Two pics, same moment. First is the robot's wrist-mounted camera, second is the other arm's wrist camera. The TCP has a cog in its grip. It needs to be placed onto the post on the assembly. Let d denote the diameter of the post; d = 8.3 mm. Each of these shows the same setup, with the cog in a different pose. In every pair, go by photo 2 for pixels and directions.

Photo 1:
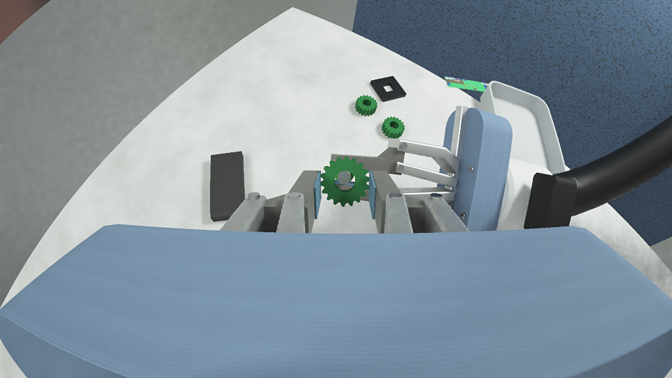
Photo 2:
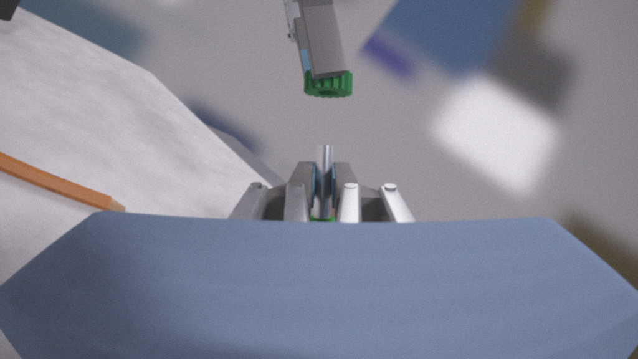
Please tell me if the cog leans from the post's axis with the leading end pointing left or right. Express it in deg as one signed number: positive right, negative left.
0
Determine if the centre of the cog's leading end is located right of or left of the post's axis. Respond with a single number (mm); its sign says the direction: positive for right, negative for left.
1
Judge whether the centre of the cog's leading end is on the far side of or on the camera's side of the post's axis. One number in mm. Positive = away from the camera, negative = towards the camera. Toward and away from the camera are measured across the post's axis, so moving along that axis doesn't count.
0
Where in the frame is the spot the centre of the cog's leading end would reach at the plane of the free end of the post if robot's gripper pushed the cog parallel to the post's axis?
[326, 145]
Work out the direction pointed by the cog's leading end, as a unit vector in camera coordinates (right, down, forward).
[-0.04, 1.00, 0.06]

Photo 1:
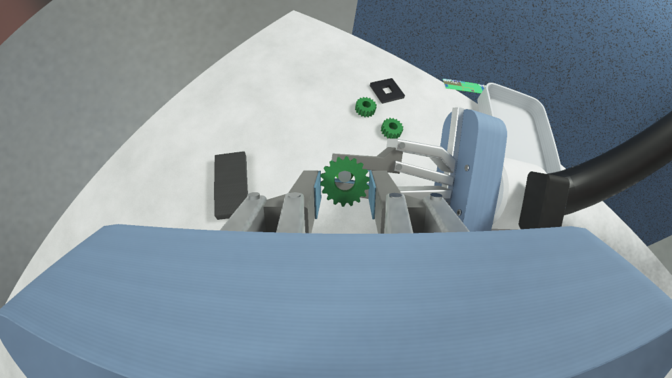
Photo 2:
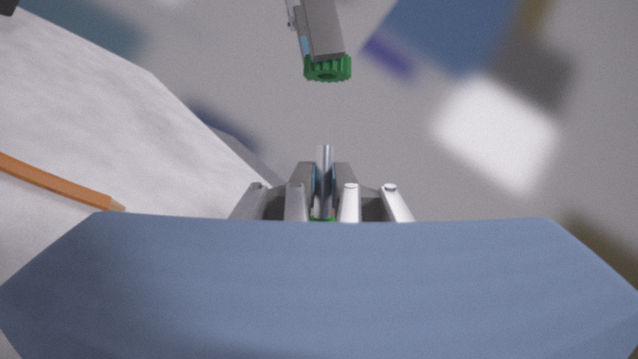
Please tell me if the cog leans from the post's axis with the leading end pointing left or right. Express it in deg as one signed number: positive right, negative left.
0
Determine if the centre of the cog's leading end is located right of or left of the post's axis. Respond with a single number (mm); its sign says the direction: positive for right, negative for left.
0
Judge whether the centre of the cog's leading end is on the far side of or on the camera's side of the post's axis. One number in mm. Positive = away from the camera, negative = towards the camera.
0
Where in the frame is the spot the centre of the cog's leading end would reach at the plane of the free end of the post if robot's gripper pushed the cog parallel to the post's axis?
[325, 145]
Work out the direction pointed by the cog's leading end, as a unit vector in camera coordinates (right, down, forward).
[-0.03, 1.00, 0.07]

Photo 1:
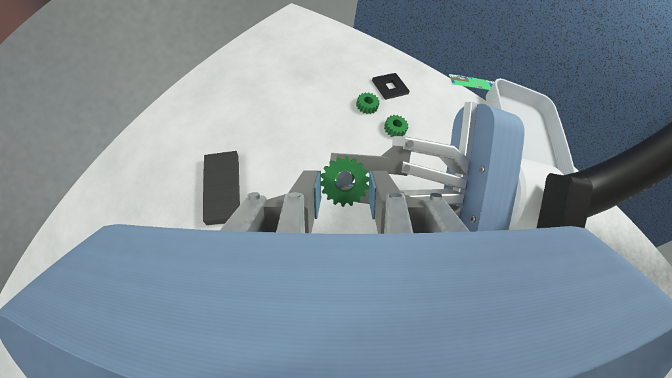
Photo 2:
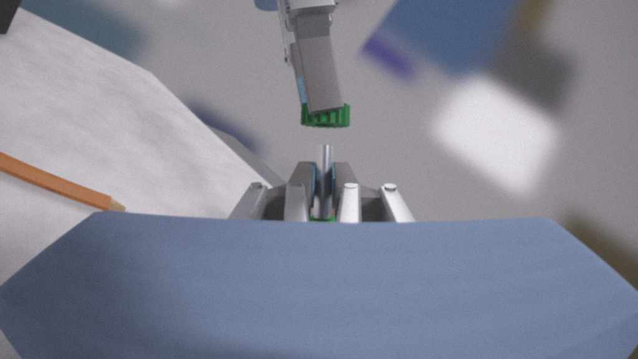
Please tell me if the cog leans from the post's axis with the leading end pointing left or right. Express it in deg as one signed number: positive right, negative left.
0
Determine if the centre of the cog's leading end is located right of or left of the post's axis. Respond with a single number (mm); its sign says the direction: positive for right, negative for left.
0
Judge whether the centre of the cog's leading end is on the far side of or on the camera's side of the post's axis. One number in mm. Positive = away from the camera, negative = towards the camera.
0
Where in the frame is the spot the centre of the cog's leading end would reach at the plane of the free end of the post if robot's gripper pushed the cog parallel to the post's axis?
[324, 145]
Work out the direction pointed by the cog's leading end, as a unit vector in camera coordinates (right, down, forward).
[-0.03, 1.00, 0.06]

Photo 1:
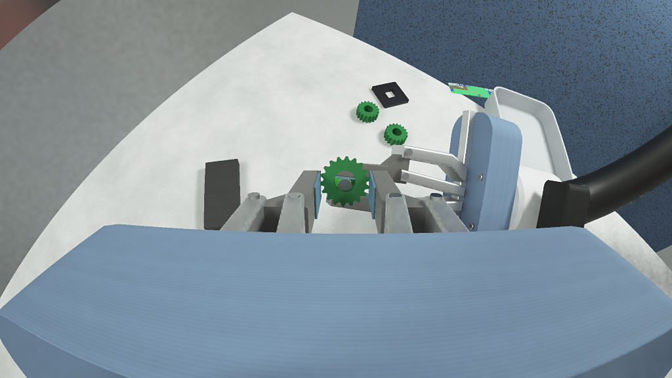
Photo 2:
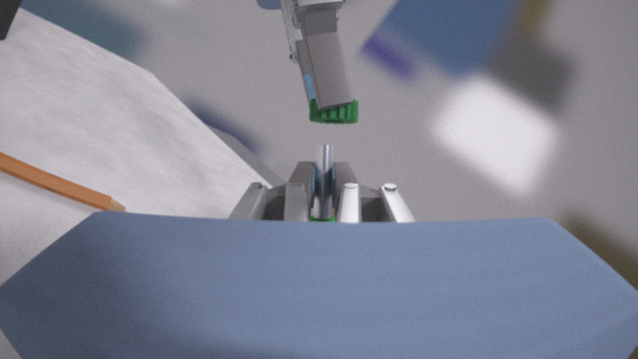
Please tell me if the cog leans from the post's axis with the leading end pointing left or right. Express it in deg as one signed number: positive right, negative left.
0
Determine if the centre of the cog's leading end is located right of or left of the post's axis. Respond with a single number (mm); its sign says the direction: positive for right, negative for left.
4
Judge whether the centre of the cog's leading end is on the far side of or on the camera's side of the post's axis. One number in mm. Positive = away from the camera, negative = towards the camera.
1
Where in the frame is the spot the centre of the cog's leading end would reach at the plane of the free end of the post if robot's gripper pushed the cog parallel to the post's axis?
[332, 145]
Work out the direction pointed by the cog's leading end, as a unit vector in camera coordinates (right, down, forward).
[-0.03, 1.00, 0.06]

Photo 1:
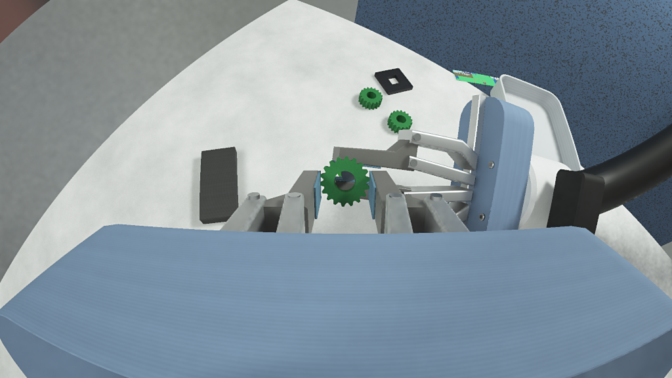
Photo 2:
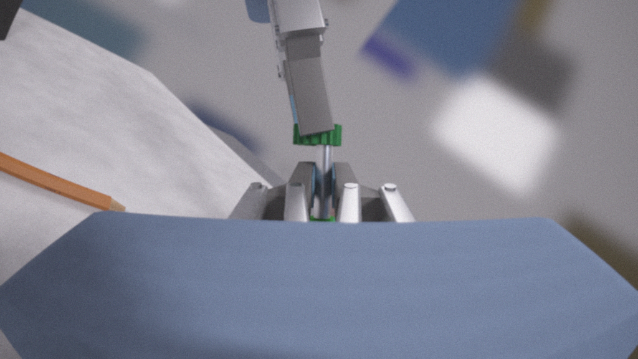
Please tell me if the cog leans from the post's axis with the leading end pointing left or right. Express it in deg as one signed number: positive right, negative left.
0
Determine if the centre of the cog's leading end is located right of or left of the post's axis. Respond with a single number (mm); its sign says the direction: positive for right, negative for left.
-4
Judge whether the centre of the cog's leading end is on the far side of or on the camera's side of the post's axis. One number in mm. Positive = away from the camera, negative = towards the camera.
2
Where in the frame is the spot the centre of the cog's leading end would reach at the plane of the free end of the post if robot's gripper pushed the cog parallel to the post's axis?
[317, 145]
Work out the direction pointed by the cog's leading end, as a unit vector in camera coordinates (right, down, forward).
[-0.03, 1.00, 0.06]

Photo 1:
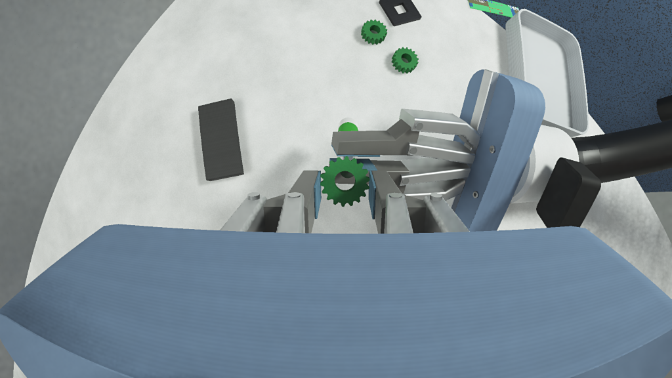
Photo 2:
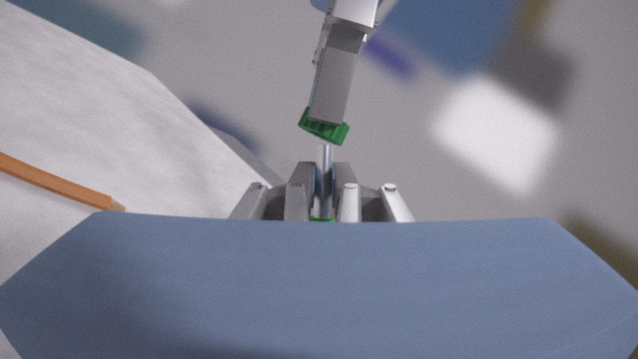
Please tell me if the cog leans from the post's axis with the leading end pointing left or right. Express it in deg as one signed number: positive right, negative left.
-24
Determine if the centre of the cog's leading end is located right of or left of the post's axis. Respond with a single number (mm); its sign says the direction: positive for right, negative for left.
-3
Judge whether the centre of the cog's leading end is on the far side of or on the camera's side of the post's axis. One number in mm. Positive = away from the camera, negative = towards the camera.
1
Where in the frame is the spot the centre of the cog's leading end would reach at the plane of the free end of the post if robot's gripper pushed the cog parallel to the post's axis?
[318, 145]
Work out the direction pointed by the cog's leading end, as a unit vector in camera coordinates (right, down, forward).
[-0.43, 0.90, 0.02]
